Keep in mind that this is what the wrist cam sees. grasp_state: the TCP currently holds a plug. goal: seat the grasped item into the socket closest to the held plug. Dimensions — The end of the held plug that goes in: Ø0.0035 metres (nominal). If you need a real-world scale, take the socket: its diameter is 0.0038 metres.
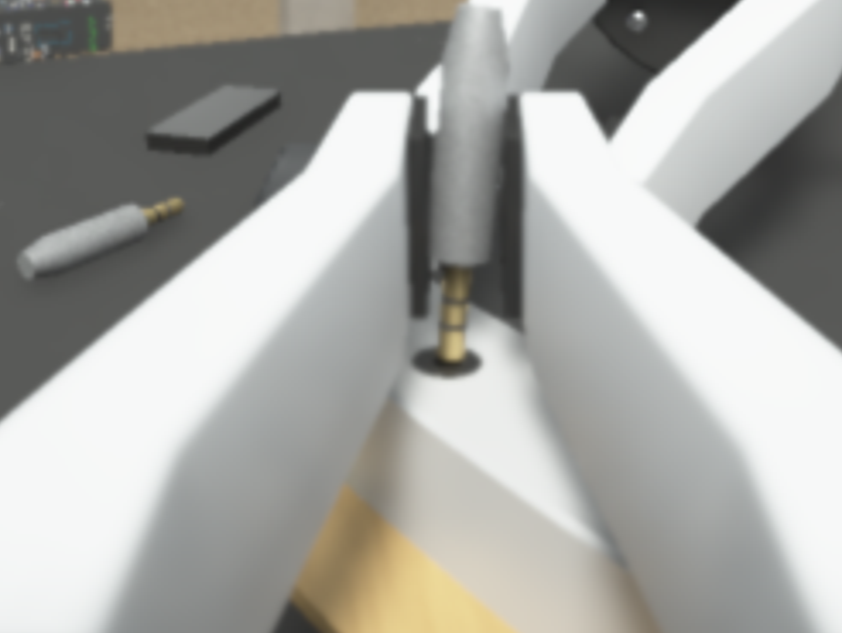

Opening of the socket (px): [447, 361]
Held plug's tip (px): [450, 357]
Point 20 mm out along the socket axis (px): [450, 214]
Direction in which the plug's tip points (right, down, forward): [-0.10, 0.98, 0.18]
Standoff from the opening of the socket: 0.3 mm
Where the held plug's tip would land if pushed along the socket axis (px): [450, 359]
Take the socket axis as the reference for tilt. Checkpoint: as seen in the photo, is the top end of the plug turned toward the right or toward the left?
right
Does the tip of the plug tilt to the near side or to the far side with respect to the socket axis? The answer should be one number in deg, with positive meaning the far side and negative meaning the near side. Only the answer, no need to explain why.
-4
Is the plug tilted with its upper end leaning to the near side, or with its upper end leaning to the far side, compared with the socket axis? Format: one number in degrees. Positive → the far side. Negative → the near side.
4
